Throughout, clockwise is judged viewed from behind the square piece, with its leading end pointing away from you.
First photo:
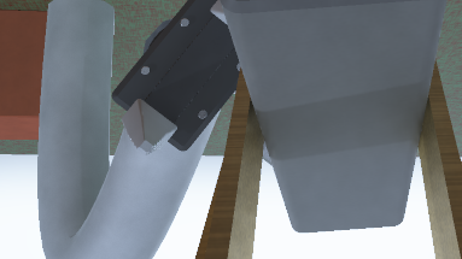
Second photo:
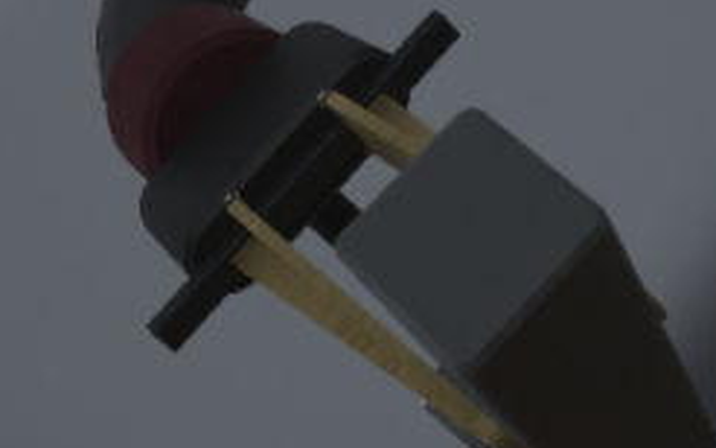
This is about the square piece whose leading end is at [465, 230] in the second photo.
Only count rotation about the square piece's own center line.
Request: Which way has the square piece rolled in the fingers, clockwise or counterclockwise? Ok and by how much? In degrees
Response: Counterclockwise, 3°

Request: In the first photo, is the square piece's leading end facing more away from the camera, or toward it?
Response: Away
